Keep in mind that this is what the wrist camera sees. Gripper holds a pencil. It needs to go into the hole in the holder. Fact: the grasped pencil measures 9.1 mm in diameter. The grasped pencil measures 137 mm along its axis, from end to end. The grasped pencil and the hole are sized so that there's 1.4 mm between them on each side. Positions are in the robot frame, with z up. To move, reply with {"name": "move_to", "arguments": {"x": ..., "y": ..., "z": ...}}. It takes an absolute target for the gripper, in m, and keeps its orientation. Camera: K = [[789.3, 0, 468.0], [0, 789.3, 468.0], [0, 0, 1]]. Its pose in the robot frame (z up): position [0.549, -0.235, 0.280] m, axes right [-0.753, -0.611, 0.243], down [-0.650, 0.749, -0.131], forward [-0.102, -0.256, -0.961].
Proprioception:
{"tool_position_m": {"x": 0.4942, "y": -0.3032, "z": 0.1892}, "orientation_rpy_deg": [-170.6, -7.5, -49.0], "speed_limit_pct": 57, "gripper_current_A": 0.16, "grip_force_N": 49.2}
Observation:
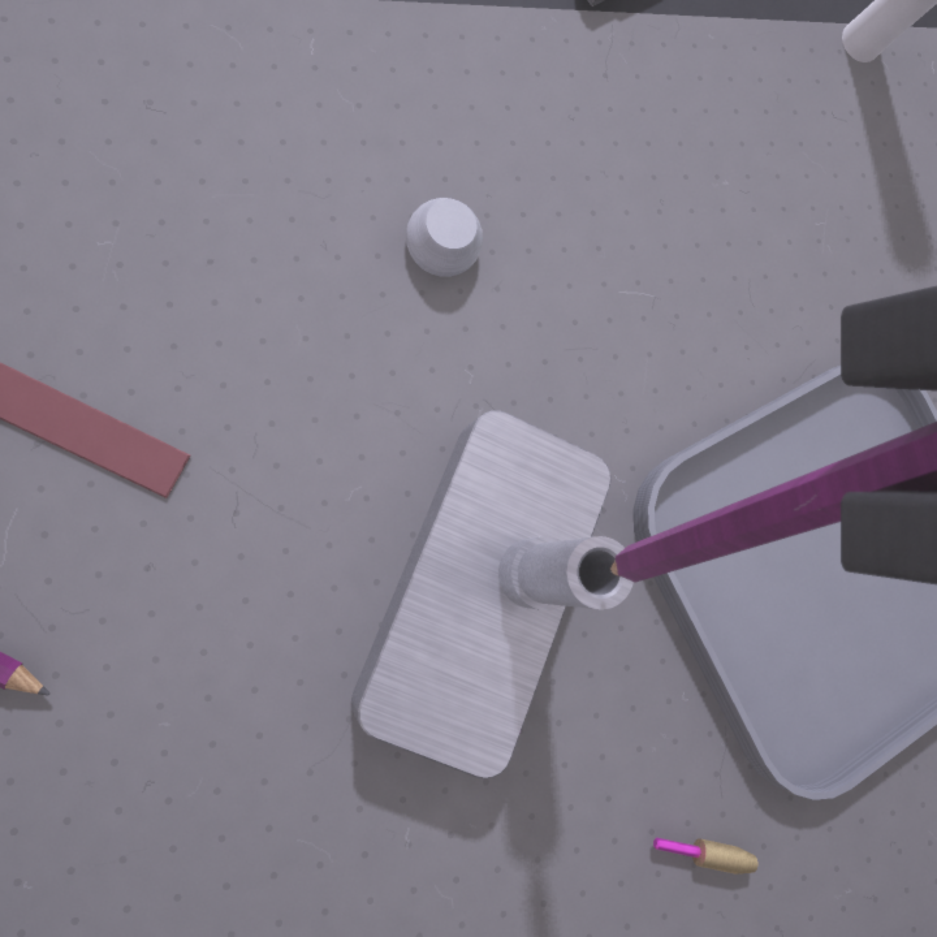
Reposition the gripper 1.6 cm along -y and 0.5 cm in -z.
{"name": "move_to", "arguments": {"x": 0.4942, "y": -0.3192, "z": 0.1842}}
